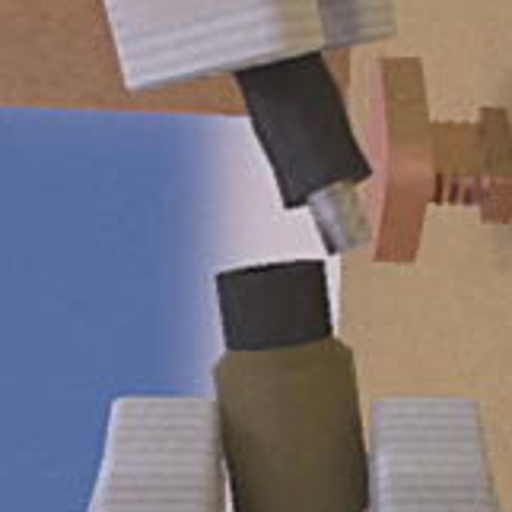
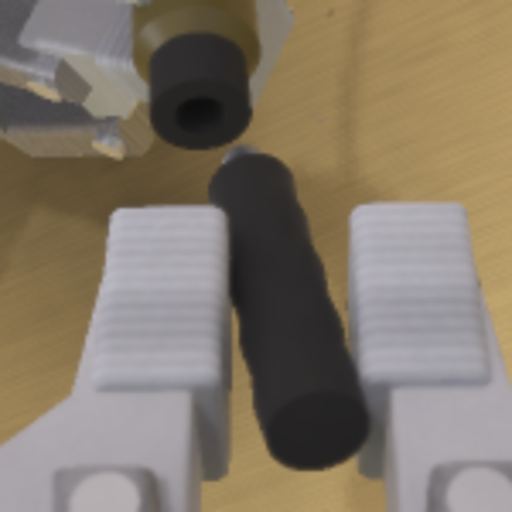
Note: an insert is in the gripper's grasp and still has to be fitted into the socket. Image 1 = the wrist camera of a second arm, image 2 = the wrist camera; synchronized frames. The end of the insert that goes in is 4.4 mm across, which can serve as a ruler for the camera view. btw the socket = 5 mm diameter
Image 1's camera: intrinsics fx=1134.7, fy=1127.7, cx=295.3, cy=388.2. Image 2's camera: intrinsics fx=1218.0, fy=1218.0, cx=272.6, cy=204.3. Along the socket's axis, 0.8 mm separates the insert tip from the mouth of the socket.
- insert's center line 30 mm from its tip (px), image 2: [297, 357]
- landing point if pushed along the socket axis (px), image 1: [352, 256]
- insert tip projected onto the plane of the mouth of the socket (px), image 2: [243, 157]
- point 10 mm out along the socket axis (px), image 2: [206, 197]
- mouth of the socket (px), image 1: [269, 268]
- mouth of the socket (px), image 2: [200, 115]
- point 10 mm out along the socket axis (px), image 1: [253, 152]
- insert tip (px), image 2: [243, 163]

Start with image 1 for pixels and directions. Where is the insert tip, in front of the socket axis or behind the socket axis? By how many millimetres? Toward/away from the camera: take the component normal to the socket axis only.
behind, 0.9 mm
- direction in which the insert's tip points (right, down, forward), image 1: [0.37, 0.93, 0.00]

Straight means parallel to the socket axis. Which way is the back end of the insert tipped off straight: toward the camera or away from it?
The back end is tipped away from the camera.

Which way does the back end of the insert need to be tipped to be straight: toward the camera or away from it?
The back end needs to be tipped toward the camera.
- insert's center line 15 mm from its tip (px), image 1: [287, 88]
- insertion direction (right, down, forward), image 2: [-0.09, -0.77, 0.63]
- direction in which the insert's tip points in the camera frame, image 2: [-0.16, -0.53, 0.83]

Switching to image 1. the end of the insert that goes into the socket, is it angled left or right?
right
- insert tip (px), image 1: [351, 246]

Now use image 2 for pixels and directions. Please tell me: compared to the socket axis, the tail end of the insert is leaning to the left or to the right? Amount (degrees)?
right, 5 deg

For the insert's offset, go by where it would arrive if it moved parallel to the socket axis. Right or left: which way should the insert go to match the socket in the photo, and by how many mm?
Left, 3.7 mm

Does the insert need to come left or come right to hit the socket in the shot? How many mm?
Left, 3.7 mm

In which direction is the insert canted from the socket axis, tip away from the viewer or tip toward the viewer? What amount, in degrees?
away, 18 deg

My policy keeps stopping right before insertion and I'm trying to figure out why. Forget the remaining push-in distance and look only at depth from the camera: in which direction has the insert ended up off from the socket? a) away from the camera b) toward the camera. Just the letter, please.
a

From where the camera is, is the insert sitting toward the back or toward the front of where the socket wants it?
back
